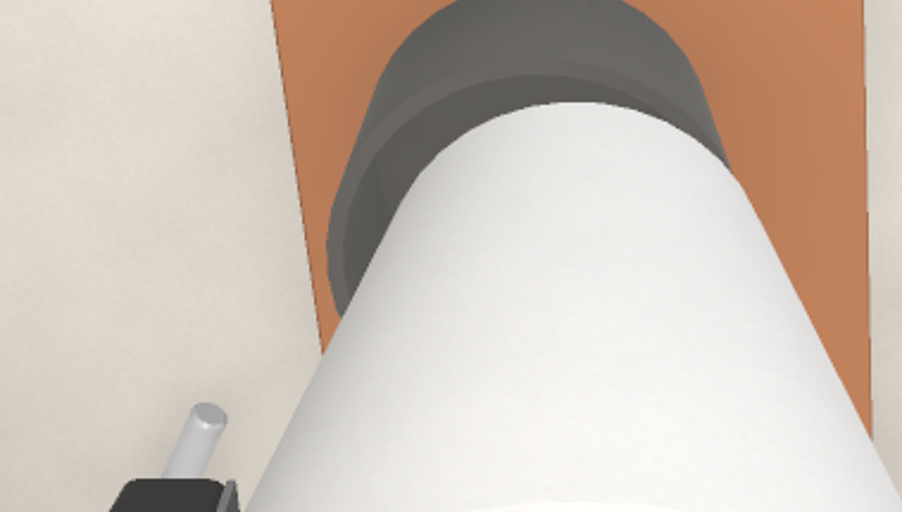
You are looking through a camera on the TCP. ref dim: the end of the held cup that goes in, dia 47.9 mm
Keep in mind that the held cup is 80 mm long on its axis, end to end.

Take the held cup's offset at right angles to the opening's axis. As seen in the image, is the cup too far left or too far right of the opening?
Too far right

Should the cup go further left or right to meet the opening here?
left

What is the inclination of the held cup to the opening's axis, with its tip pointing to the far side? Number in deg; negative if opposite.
0

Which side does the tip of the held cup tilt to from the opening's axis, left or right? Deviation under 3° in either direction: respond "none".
none

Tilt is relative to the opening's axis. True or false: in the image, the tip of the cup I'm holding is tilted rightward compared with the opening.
True

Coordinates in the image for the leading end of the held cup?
(575, 282)

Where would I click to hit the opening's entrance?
(538, 257)

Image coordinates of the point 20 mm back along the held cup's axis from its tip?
(575, 378)

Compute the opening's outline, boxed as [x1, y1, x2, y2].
[343, 75, 731, 426]

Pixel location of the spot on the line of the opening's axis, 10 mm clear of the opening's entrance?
(538, 299)

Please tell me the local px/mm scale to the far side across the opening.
7.0

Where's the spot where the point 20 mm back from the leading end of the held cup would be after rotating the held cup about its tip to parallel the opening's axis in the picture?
(580, 378)

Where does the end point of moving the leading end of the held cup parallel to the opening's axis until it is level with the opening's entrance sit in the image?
(574, 256)
